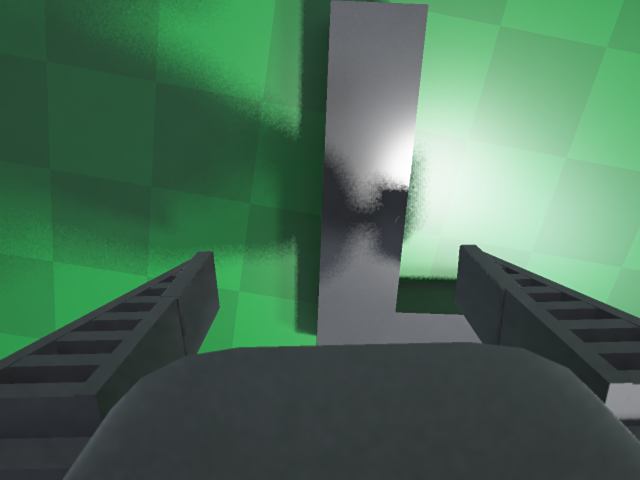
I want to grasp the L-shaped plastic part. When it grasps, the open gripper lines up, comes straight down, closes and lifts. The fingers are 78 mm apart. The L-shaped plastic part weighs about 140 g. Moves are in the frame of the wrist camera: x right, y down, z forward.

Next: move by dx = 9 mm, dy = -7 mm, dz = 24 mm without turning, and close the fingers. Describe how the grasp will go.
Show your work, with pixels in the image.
Open fingertips: [255, 256] and [458, 251]
Their height above the table: 20 mm
Way in: clear.
The fingers overlap it by 9 mm from their tips.
Width at the pads: 30 mm
Once gripped, the pads press on it head-on.
Weight: about 140 g
Center of mass: [389, 245], 13 mm horizontally from the middle of where it's gripped
The pads can hold that.
Answer: It's held firmly, and lifts cleanly.
